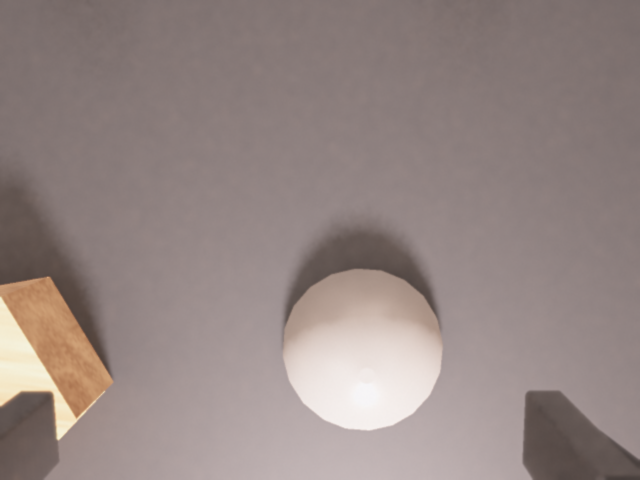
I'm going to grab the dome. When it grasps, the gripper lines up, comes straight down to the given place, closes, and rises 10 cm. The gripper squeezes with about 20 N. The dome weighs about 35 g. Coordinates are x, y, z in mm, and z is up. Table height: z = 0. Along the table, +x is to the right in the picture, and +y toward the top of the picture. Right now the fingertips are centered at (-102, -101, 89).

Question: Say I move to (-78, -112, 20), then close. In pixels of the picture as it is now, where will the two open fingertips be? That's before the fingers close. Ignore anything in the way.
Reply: (222, 366) and (527, 366)

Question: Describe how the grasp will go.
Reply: It slips out of the fingers as they lift.
